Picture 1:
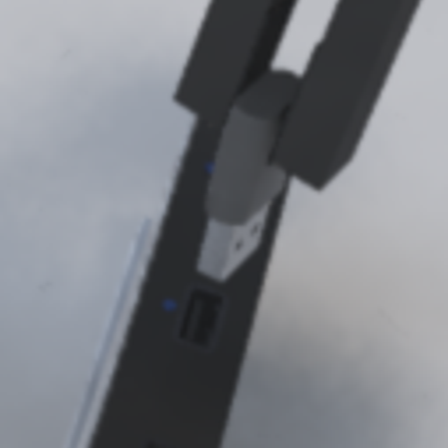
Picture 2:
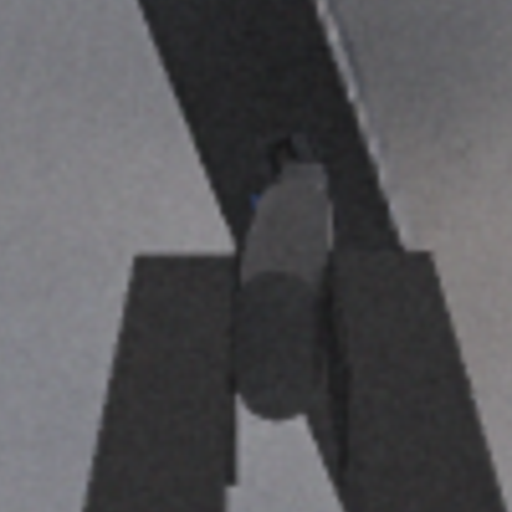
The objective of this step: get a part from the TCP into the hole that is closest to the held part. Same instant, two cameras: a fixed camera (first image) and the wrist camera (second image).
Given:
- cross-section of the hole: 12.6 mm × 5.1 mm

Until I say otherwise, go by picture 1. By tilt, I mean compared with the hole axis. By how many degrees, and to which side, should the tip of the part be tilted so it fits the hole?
6° to the left
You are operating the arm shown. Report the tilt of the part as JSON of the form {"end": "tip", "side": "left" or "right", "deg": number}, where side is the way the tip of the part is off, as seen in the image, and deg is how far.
{"end": "tip", "side": "right", "deg": 6}
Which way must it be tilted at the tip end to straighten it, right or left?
left
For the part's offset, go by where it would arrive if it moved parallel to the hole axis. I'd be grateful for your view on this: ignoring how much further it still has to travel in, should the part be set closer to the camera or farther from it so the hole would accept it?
closer
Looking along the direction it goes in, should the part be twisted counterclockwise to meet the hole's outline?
Yes.
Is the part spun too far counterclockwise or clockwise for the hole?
Clockwise
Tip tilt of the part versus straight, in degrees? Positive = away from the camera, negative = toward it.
-2°
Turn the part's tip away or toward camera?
away
